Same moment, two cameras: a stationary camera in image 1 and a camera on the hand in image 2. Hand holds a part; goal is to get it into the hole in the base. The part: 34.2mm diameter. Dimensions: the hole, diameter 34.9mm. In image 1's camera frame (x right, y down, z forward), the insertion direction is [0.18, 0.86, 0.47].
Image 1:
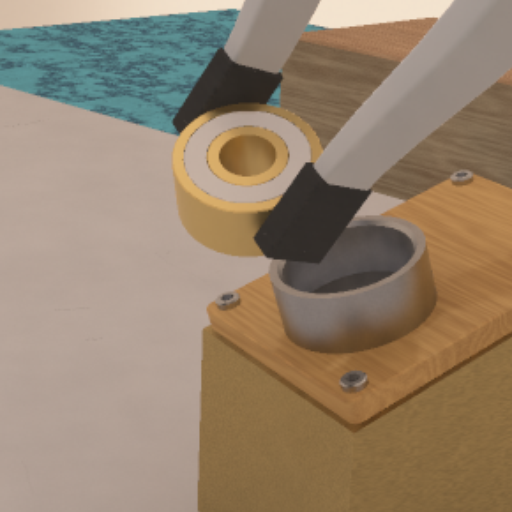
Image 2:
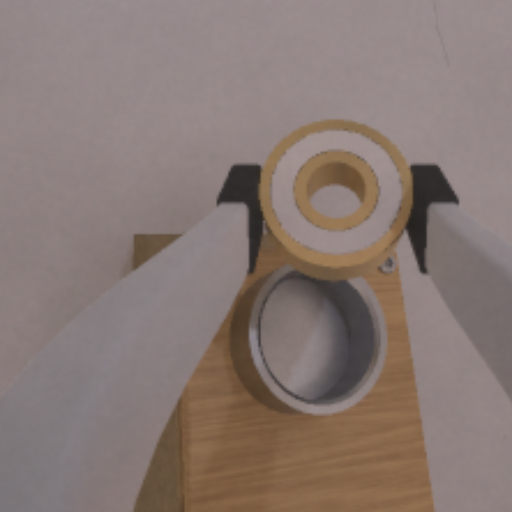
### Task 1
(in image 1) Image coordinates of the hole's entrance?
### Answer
(347, 255)

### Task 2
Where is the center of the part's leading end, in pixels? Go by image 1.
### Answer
(250, 200)

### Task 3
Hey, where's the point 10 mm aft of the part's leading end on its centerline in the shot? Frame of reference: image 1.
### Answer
(248, 172)

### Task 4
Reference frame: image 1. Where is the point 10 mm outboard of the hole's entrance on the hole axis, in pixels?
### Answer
(338, 221)

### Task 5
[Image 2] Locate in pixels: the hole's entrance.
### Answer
(321, 332)

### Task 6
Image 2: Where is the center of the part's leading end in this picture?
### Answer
(334, 210)

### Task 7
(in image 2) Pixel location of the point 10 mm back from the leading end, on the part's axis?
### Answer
(335, 197)

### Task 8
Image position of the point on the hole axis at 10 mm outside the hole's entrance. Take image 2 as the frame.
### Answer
(338, 328)

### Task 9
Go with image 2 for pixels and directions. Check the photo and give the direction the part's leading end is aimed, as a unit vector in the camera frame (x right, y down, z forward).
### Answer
[0.00, 0.37, 0.93]

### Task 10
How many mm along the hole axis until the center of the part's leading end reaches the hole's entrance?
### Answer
30.8 mm

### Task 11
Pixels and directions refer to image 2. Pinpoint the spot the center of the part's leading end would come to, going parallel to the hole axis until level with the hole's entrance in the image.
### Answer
(285, 239)

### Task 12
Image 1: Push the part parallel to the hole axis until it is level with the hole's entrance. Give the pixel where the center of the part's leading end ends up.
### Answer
(280, 309)

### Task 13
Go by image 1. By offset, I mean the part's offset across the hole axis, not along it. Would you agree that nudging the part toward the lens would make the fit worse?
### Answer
Yes

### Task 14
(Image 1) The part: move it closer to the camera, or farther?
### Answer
Farther

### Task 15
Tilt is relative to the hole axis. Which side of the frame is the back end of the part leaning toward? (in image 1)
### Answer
Right

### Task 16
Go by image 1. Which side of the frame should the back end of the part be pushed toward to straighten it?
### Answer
Left

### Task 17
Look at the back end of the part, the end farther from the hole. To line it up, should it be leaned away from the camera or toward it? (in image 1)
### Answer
Away

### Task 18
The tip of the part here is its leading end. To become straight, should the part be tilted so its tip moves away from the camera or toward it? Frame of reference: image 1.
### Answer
It should be tilted so its tip moves toward the camera.

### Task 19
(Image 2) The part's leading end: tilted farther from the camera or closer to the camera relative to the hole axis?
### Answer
farther

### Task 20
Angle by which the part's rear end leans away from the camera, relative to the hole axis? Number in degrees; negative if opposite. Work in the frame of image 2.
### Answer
-24
